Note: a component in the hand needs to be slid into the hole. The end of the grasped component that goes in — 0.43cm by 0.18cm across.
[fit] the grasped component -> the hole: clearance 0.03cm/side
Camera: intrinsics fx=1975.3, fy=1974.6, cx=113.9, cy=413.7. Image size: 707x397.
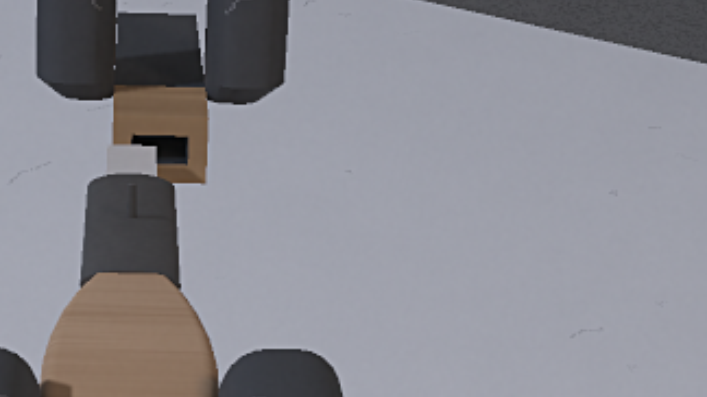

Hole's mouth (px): (159, 149)
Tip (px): (131, 154)
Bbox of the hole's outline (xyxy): [132, 136, 187, 163]
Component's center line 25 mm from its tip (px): (130, 247)
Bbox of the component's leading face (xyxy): [107, 144, 156, 165]
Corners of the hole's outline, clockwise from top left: (132, 136), (187, 137), (186, 163), (132, 162)
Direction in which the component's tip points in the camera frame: [0.01, -0.41, 0.91]
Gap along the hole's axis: 1.6 mm
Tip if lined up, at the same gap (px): (160, 155)
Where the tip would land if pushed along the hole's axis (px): (131, 149)
